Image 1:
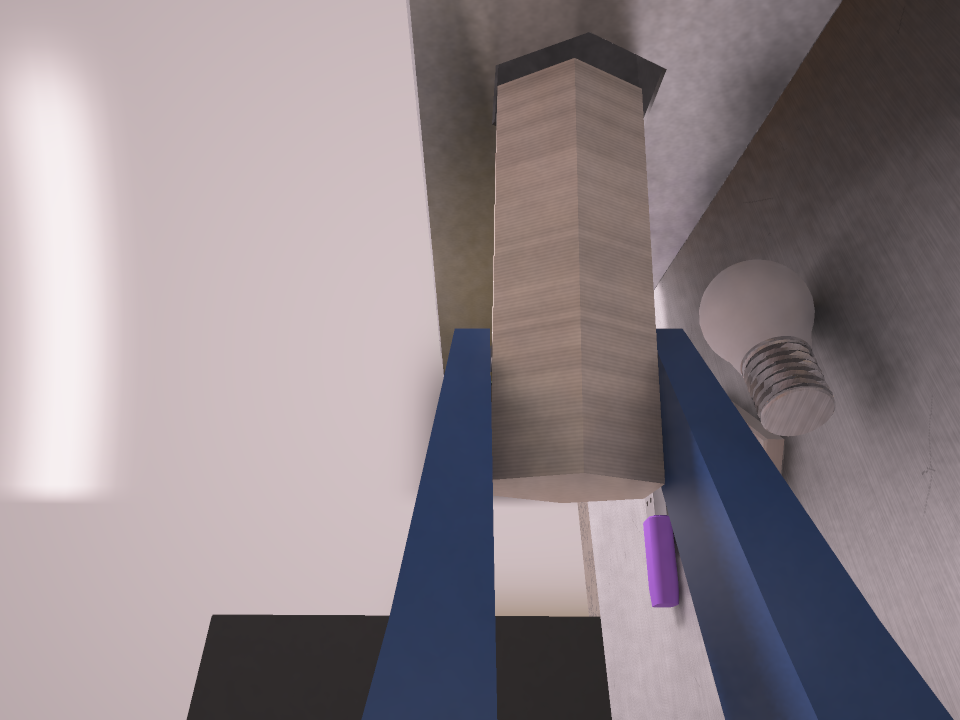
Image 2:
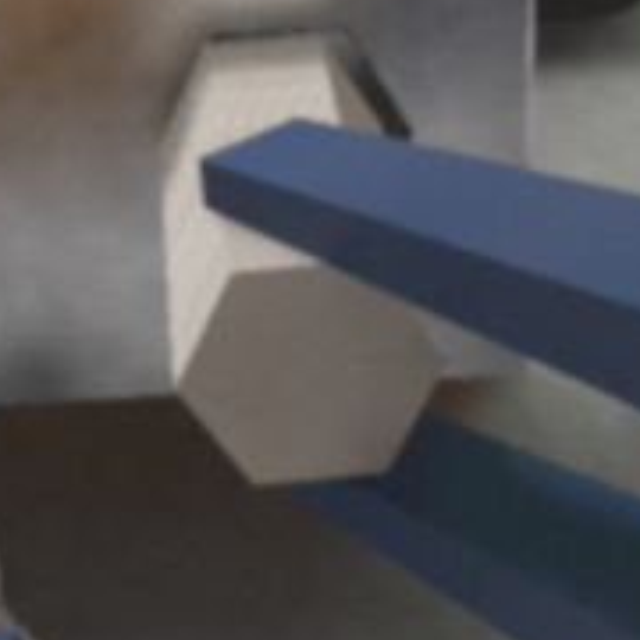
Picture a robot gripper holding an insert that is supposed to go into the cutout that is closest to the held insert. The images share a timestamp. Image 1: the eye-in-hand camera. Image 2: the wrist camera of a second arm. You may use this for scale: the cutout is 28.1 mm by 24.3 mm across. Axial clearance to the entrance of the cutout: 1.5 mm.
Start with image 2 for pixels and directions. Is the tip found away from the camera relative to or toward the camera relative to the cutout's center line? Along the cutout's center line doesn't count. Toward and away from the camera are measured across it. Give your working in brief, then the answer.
Image 2: tip at [270, 134], cutout at [287, 138]
Image 1: tip at [565, 114], cutout at [574, 98]
Let g be the gap along the axis, d the offset away from image 2's camera, and s the offset to the right in image 2
s ≈ -1.9 mm
In image 2 it looks -0.6 mm out along the axis: 0.38 g + 0.93 d + 0.01 s = -0.6
In image 1 it looks 2.2 mm out along the axis: 0.81 g + 0.09 d - 0.58 s = 2.2
Solving: g = 1.5 mm, d = -1.2 mm
Final answer: toward
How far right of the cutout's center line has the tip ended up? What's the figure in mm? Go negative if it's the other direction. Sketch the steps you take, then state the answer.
Tip at [270, 134], cutout at [287, 138]
Gap along the axis ≈ 1.5 mm
Pushed straight in, it lands at [270, 129]
Its miss has a component of 16.4 px left
Scale that way ≈ 8.83 px/mm
Offset = 16.4 / 8.83 = 1.9 mm
Final answer: -1.9
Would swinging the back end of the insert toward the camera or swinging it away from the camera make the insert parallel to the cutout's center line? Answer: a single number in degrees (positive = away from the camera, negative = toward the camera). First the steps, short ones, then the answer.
If it were straight, the insert would be seen about 22° from end-on
It's seen about 21° from end-on
Its back end leans 22 - 21 = 1° toward the camera, so its tip points away from the camera
Final answer: 1
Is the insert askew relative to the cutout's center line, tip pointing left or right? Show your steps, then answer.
Tip at [270, 134]
50 mm back along its center line: [303, 331]
If it were straight, that would be at [286, 340]
The difference has a component of 18.4 px right
At about 10.6 px/mm, that's 18.4 / 10.6 = 1.7 mm
Its back end leans asin(1.7 / 50) = 2° that way, so its tip points left
Final answer: left
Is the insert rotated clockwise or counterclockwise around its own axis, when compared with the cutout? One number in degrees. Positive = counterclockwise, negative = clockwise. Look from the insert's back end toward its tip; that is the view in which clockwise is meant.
1
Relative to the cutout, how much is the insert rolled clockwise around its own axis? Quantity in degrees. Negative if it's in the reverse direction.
-1
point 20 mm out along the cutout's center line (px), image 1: [578, 213]
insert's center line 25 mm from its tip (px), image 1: [567, 256]
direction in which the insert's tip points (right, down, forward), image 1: [0.02, -0.94, 0.33]
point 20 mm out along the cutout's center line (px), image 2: [294, 212]
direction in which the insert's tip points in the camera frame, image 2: [-0.13, -0.58, 0.80]
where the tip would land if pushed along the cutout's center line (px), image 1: [565, 105]
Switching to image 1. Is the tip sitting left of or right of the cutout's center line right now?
left
